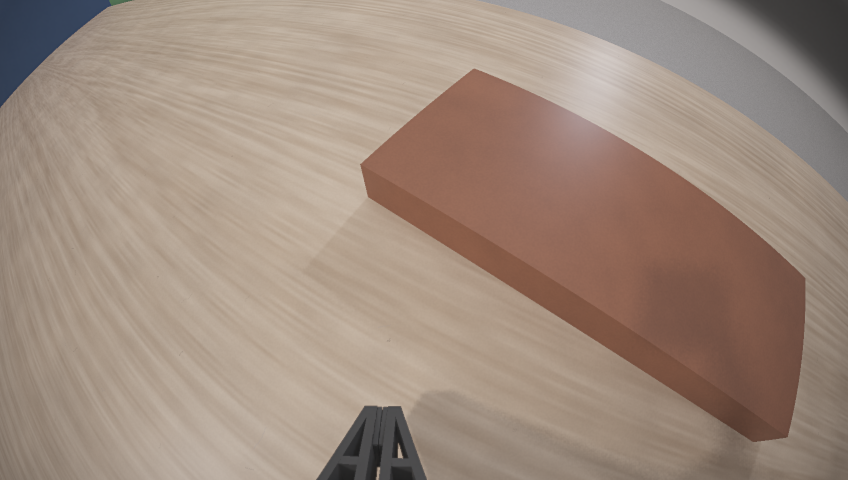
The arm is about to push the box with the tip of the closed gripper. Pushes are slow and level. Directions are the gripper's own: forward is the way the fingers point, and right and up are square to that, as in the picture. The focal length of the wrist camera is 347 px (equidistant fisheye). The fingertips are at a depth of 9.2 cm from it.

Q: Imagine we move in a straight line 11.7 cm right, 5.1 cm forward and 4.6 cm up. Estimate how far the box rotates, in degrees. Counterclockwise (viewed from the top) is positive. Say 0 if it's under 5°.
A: 0

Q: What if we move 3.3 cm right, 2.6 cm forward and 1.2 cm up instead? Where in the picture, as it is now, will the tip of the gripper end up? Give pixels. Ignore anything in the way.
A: (486, 333)
